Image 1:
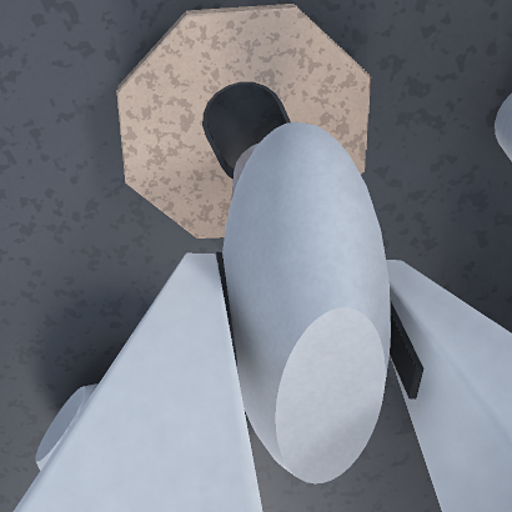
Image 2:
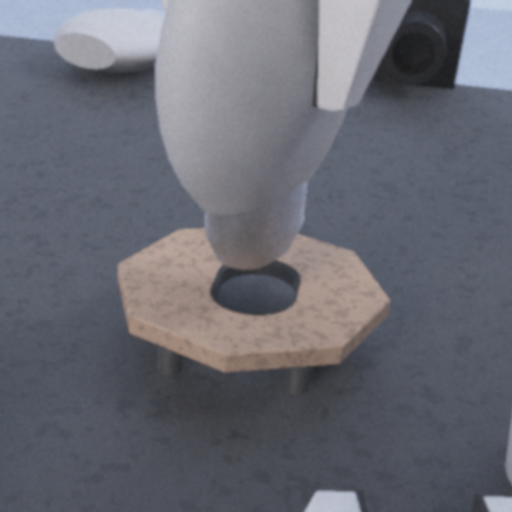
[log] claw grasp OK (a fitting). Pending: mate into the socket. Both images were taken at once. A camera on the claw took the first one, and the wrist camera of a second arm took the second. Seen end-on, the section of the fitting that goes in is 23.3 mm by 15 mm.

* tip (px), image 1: [264, 178]
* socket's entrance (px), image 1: [251, 135]
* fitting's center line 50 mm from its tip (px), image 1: [309, 333]
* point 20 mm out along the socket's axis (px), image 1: [262, 175]
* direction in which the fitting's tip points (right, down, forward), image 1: [0.04, -0.41, 0.91]
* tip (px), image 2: [252, 251]
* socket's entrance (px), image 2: [256, 284]
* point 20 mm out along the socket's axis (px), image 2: [263, 199]
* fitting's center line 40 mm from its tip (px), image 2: [267, 53]
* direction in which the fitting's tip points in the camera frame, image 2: [-0.05, 0.84, 0.54]
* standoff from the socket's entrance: 10.6 mm
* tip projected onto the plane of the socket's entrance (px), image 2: [249, 296]
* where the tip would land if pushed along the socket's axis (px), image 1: [258, 157]
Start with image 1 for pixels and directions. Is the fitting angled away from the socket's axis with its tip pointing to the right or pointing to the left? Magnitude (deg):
0.0°
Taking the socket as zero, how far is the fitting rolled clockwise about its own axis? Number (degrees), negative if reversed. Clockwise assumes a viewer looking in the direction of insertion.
27.7
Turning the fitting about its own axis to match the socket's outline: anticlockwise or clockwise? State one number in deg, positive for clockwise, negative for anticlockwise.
-27.7
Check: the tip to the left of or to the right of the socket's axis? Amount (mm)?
right, 0.2 mm
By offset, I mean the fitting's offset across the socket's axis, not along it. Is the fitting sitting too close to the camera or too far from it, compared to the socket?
Too far
